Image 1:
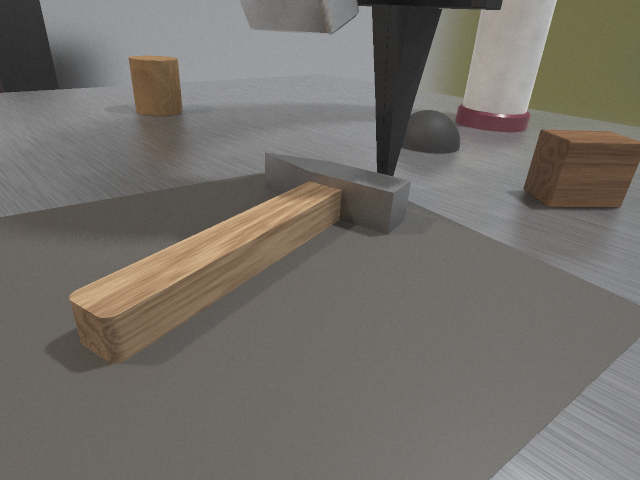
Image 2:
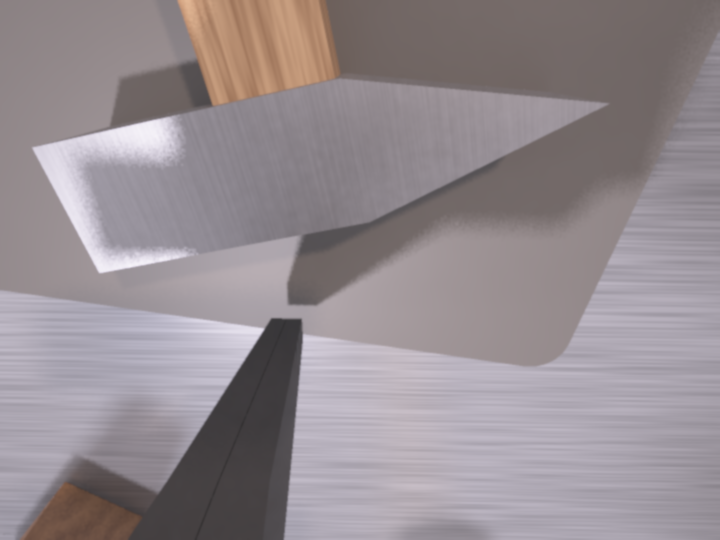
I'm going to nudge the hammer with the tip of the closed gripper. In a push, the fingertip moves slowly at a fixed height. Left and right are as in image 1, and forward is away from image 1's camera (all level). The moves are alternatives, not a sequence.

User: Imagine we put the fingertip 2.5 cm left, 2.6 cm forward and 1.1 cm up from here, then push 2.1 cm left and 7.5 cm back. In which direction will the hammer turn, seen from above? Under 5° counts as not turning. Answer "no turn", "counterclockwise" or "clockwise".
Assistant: counterclockwise

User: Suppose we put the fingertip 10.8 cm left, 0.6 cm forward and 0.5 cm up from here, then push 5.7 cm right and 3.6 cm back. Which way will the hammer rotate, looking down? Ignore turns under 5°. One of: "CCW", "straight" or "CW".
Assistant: CW

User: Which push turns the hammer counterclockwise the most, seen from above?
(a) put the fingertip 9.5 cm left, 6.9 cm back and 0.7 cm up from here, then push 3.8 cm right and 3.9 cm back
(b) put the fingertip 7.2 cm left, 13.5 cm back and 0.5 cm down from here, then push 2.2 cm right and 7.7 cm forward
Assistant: (a)

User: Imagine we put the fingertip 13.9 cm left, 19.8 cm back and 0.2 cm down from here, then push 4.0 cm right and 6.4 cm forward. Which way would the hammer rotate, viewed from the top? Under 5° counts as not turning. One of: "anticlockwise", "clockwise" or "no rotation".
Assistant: no rotation

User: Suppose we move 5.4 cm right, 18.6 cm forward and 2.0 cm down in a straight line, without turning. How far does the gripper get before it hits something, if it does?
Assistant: About 9.4 cm
